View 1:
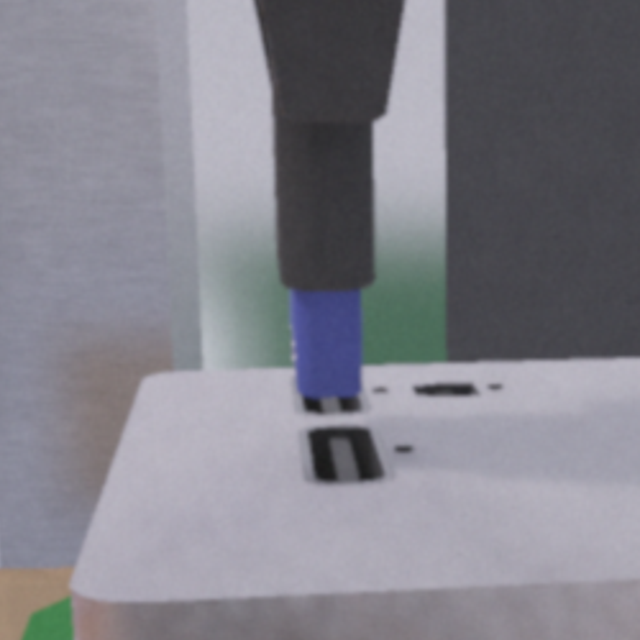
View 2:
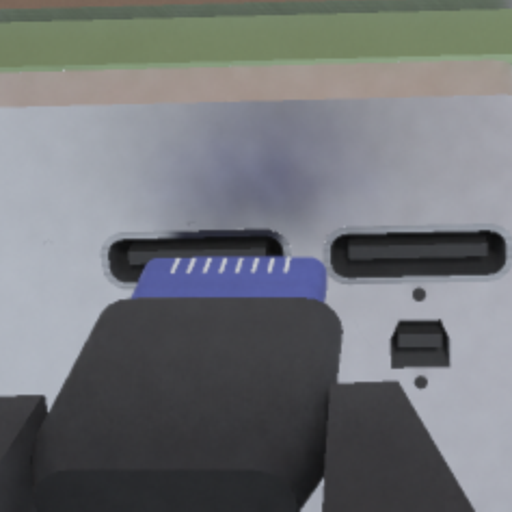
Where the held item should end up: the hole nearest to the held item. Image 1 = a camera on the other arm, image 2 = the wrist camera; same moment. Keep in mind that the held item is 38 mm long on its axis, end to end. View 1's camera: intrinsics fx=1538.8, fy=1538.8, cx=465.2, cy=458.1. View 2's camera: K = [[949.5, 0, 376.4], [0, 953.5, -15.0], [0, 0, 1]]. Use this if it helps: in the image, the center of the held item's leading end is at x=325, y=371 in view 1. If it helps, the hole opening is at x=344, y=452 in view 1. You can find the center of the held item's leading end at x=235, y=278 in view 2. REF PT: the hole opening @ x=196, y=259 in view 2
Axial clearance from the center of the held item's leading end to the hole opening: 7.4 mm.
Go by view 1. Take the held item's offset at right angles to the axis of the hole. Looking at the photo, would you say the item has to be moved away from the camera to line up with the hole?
No
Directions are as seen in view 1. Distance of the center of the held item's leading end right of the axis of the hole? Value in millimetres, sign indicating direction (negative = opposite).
-2
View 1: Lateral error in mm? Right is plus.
-2 mm
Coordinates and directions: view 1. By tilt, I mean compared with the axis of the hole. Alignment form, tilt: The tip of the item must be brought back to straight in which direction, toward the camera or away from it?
The tip must be brought back 2° toward the camera.
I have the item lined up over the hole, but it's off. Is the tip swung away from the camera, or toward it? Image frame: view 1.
Away from the camera.
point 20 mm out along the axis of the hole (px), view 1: x=339, y=263
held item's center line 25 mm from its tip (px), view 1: x=320, y=137
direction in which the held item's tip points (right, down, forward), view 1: [0.00, 0.96, 0.27]
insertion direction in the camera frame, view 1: [0.00, 0.97, 0.24]
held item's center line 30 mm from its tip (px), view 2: x=184, y=440
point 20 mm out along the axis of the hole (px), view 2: x=165, y=347
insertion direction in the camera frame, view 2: [0.01, -0.26, 0.97]
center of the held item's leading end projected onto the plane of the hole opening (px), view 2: x=243, y=249
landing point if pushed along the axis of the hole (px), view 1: x=327, y=438
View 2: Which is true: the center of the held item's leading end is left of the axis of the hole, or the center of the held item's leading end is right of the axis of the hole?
right
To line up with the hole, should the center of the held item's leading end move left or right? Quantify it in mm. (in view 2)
left, 6 mm
